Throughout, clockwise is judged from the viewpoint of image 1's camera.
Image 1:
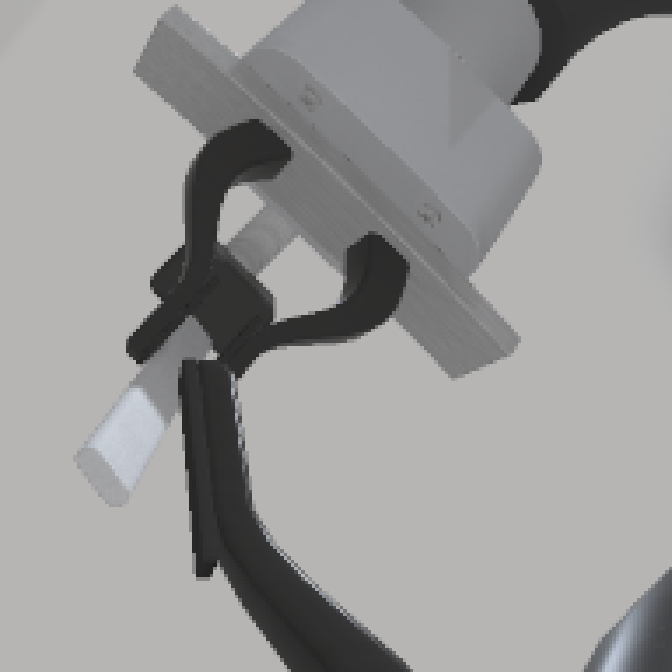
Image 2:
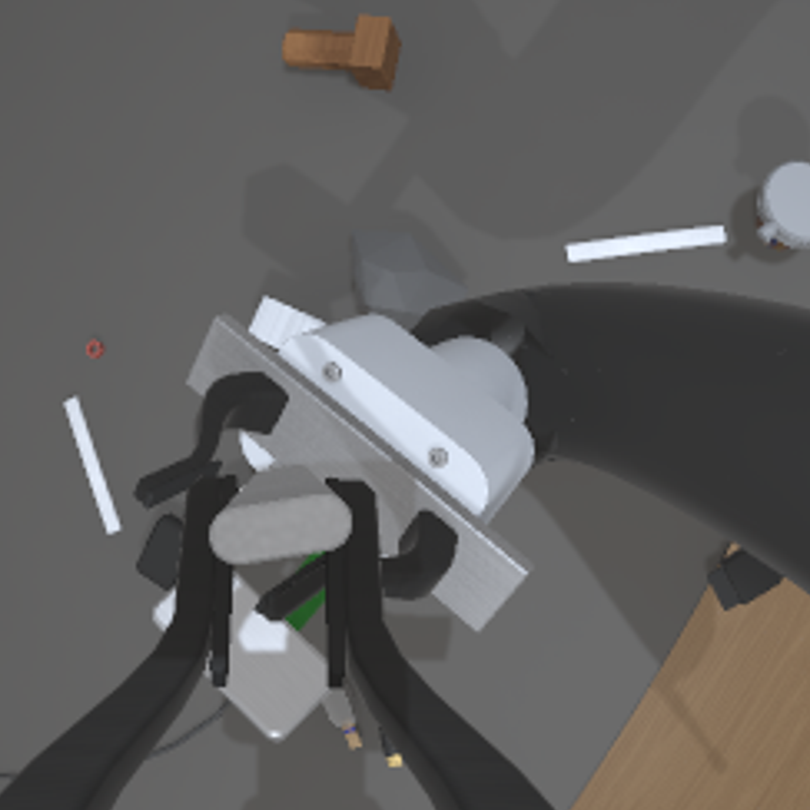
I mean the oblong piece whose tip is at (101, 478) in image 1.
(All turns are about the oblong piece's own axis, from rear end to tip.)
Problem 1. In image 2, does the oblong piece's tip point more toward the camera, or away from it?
away

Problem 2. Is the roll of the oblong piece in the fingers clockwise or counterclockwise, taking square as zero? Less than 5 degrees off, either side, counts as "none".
clockwise
